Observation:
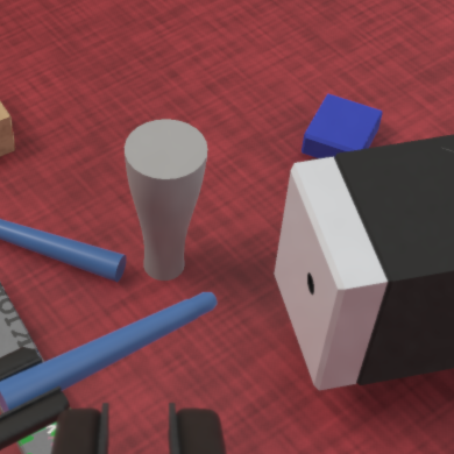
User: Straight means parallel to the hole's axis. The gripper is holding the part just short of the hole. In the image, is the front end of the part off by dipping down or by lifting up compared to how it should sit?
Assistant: up
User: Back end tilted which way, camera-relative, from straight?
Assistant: Toward the camera.
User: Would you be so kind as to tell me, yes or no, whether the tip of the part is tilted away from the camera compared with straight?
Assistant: Yes
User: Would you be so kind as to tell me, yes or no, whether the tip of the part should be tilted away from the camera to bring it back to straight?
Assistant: No
